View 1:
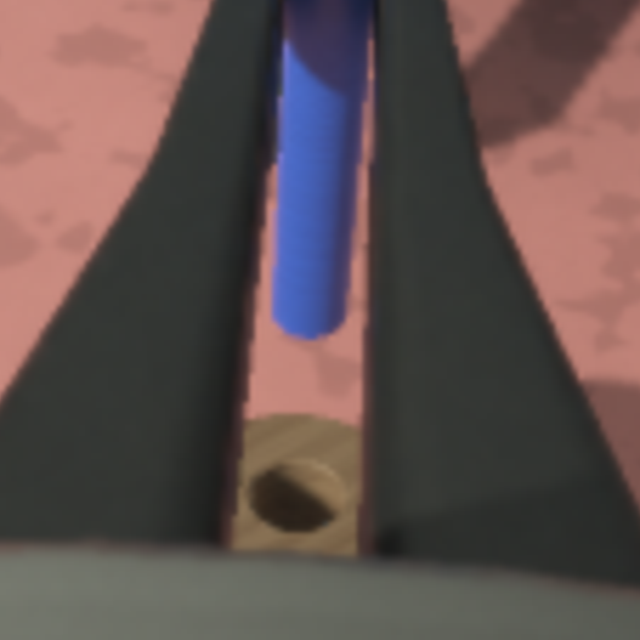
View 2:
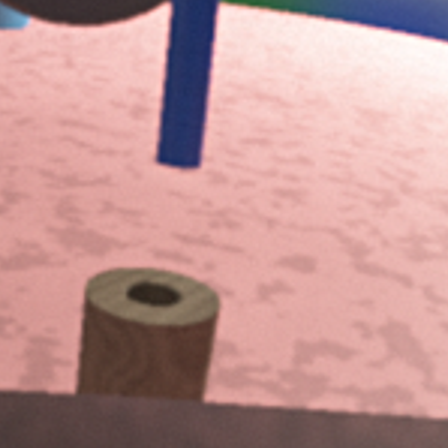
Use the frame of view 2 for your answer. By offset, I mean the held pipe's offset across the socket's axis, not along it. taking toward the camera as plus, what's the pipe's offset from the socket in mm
+4.3 mm
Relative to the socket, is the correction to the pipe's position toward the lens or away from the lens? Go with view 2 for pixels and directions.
Away from the lens
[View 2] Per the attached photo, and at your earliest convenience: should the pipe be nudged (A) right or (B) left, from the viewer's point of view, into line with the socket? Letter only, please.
B
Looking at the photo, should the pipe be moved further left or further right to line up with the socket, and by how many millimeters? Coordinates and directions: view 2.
Further left, 1.4 mm
